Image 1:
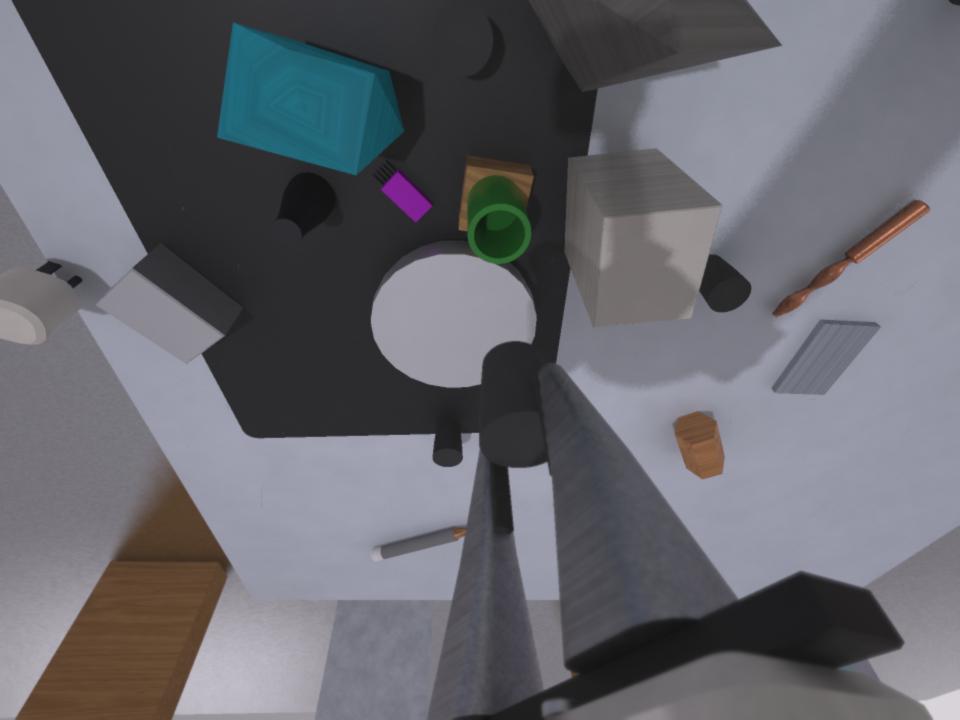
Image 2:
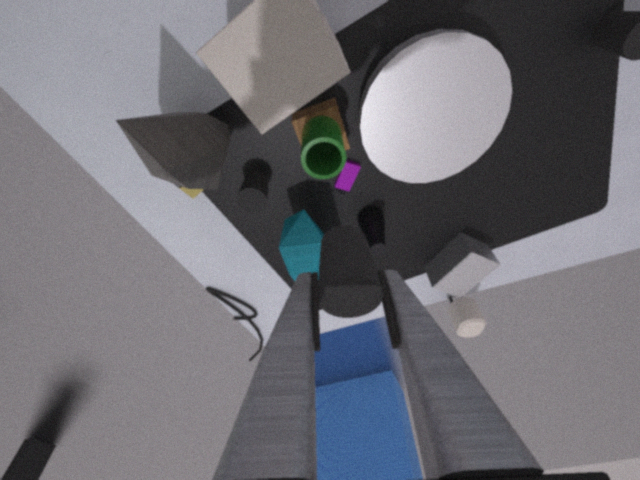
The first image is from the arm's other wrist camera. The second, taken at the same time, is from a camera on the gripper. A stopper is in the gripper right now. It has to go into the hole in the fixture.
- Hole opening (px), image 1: (499, 235)
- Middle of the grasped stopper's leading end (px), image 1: (513, 365)
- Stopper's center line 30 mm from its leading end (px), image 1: (522, 437)
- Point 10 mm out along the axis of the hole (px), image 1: (500, 245)
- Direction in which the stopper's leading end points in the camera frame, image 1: [-0.03, -0.65, 0.76]
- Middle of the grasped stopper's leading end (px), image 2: (343, 242)
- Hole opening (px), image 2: (323, 159)
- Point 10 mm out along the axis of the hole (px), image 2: (324, 166)
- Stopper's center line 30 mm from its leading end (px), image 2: (350, 295)
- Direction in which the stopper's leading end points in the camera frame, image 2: [-0.03, -0.65, 0.76]
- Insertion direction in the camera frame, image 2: [-0.03, -0.65, 0.76]
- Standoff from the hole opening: 84.8 mm
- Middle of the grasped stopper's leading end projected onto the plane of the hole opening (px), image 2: (332, 156)
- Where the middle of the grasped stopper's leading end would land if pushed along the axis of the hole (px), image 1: (497, 246)
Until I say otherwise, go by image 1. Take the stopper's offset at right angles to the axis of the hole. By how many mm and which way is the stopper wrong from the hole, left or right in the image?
1.8 mm left
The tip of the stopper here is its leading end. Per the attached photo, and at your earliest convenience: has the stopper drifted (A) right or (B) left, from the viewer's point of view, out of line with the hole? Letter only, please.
B
